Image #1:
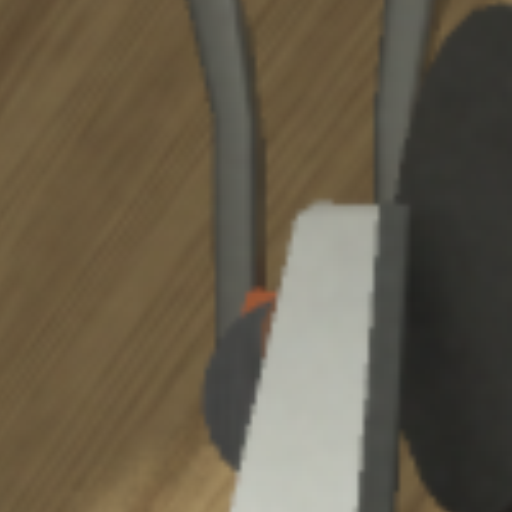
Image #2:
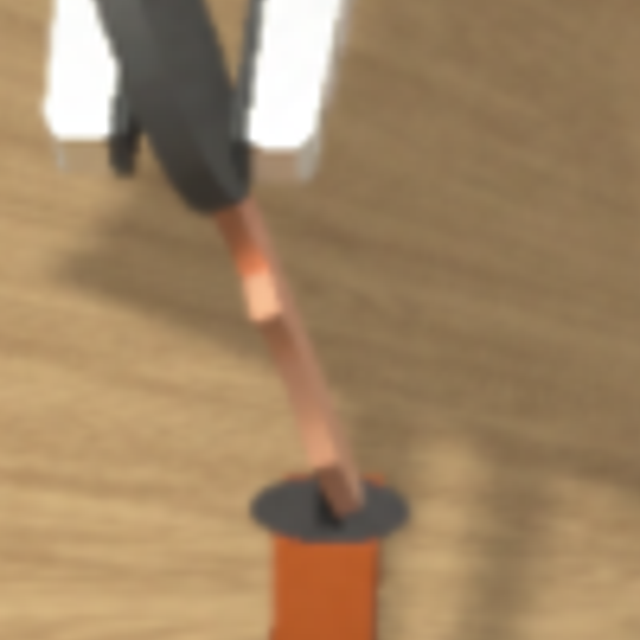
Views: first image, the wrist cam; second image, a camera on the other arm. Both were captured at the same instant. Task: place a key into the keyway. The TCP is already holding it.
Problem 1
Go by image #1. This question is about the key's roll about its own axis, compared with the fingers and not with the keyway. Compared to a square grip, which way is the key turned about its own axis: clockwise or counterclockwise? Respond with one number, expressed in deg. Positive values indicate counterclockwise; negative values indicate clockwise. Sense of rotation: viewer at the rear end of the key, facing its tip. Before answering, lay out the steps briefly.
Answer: Across its tip, its midline runs from [276, 358] to [276, 324]
Square in the fingers, that would run from [275, 358] to [277, 324]
So it's rolled about 2° counterclockwise
So: 2
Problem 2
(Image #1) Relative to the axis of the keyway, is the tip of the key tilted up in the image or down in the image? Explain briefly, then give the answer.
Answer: Tip at [276, 341]
30 mm back along its center line: [436, 285]
If it were straight, that would be at [229, 298]
The difference has a component of 16.1 px up in the image
At about 18.87 px/mm, that's 16.1 / 18.87 = 0.9 mm
Its rear end leans asin(0.9 / 30) = 2° that way, so its tip points down in the image
So: Down
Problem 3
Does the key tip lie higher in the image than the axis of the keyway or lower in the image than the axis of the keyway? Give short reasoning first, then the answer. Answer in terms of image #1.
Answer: Tip at [276, 341], keyway at [303, 395]
Gap along the axis ≈ 2.0 mm
Pushed straight in, it lands at [278, 343]
Its miss has a component of 52.3 px up in the image
Scale that way ≈ 15.19 px/mm
Offset = 52.3 / 15.19 = 3.4 mm
So: Higher
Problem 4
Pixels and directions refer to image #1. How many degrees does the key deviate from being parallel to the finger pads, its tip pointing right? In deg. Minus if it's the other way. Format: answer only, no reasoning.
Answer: -21
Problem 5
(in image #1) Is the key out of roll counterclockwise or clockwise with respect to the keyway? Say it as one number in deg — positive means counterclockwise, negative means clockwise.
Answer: 1
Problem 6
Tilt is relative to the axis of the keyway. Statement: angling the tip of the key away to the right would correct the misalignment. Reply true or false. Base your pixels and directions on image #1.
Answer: true
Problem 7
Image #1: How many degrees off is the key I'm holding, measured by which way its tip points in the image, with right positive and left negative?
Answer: -21°
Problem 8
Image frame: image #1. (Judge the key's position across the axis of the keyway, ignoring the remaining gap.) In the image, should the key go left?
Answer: No
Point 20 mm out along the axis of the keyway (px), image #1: [279, 377]
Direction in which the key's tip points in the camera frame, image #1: [-0.35, 0.18, 0.92]
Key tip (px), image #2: [350, 505]
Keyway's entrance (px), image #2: [330, 508]
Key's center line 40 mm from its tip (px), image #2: [163, 29]
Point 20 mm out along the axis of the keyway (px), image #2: [337, 275]
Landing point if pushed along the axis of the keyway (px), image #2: [349, 528]
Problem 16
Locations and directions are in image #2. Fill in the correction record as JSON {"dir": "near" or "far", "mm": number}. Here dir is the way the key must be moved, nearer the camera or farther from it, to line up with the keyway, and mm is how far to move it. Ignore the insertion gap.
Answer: {"dir": "far", "mm": 3.5}
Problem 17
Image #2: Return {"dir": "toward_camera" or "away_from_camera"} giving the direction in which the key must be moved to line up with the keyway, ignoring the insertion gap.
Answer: {"dir": "away_from_camera"}
